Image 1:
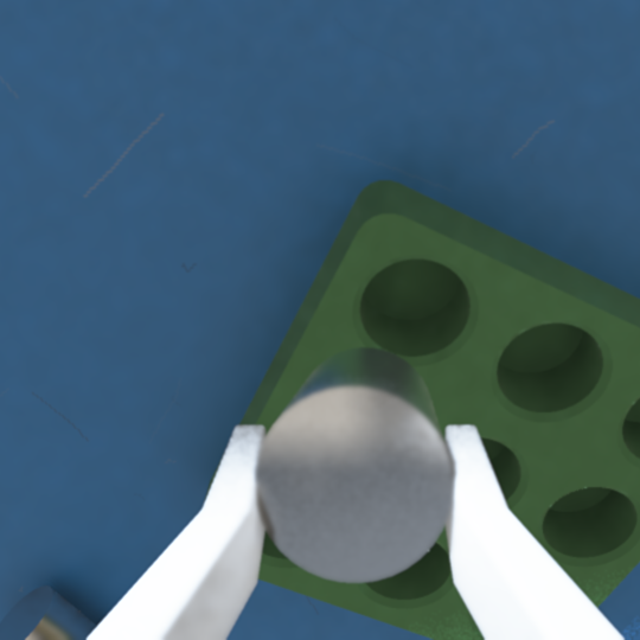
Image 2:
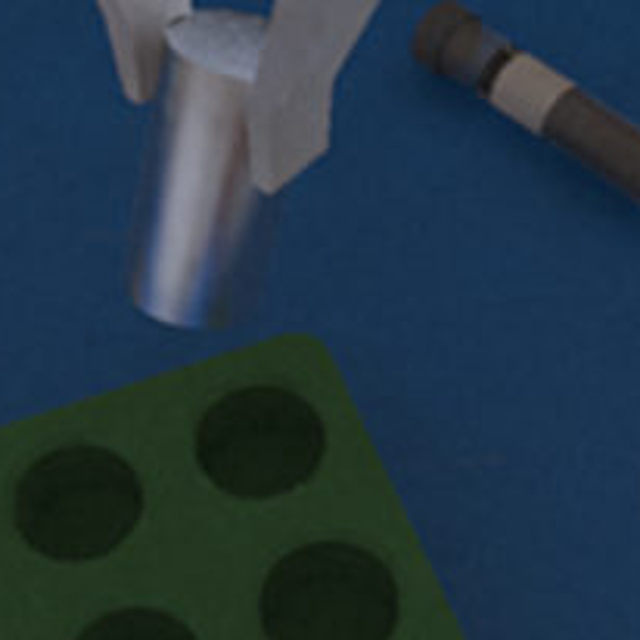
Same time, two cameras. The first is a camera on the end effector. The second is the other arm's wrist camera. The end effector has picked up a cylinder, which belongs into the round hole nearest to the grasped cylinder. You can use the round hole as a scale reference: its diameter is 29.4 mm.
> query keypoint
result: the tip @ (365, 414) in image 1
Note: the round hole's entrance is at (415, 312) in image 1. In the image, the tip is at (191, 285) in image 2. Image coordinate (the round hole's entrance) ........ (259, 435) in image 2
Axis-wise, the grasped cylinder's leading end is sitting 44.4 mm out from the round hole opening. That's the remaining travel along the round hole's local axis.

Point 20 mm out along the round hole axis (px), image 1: (421, 351)
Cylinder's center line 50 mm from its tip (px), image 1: (353, 478)
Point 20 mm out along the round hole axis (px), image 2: (252, 387)
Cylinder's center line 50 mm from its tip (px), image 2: (240, 61)
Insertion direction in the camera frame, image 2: [0.03, 0.58, 0.82]
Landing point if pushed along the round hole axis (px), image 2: (212, 403)
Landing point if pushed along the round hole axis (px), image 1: (363, 316)
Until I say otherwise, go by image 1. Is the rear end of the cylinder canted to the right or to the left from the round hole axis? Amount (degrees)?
0 degrees
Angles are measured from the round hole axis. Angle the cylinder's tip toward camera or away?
toward
